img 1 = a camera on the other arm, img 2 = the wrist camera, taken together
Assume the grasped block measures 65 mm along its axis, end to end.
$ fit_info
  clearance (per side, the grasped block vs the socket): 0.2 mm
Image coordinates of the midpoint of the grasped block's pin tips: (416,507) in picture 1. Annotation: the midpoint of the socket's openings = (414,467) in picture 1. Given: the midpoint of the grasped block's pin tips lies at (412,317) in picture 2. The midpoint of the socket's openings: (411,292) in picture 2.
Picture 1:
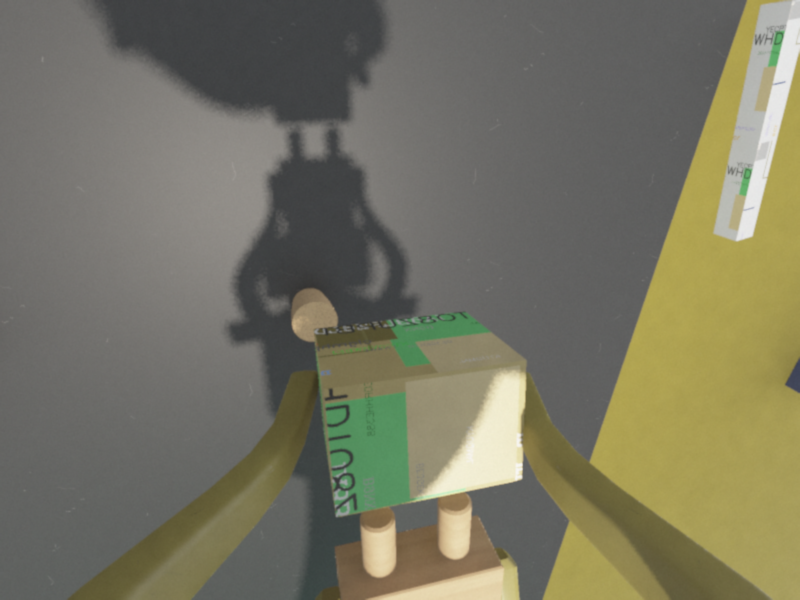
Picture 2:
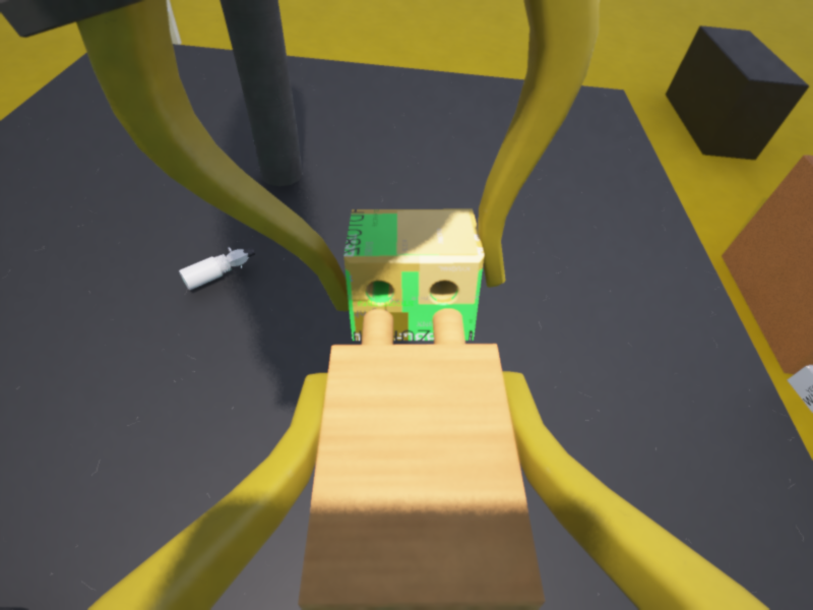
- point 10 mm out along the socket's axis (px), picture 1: (416,505)
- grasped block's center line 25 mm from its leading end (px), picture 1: (417,585)
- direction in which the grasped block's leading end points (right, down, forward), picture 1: [-0.02, -0.92, -0.38]
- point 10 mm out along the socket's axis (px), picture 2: (412,316)
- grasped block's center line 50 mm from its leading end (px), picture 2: (418,518)
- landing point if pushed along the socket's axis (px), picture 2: (412,292)
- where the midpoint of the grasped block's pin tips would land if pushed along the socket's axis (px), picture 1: (415,467)
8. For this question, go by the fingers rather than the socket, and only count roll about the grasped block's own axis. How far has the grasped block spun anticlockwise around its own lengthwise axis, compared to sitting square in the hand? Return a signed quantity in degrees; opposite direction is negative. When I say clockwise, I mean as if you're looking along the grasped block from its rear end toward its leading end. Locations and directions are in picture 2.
0
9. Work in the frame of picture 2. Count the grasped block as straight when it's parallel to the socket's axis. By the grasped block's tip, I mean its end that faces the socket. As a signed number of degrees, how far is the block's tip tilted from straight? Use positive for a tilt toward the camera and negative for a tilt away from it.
+6°
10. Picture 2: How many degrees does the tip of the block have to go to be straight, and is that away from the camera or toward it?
6°, away from the camera
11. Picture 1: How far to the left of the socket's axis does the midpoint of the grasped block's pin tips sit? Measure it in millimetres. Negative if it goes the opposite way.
-0.1
